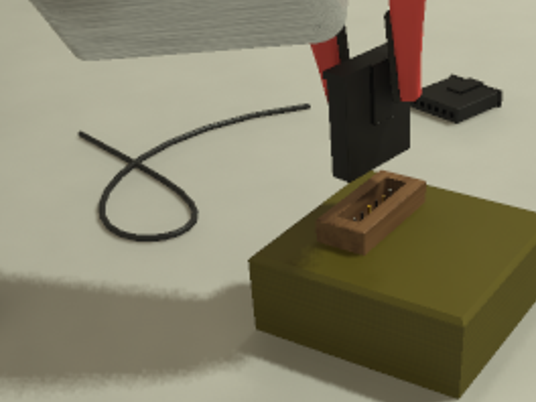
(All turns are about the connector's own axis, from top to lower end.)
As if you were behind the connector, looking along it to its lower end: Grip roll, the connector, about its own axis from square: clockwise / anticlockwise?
clockwise
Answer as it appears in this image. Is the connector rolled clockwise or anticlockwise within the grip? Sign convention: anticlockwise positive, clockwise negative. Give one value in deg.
-29
